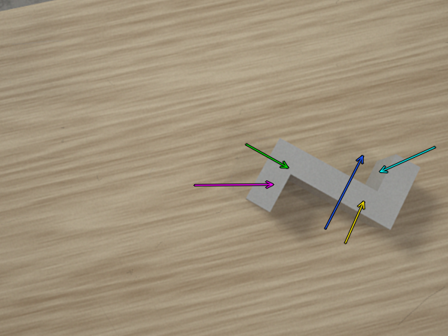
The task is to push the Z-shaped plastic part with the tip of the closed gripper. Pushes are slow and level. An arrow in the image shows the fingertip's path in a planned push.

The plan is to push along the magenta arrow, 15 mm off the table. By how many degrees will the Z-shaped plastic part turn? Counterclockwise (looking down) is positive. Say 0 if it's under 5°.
0
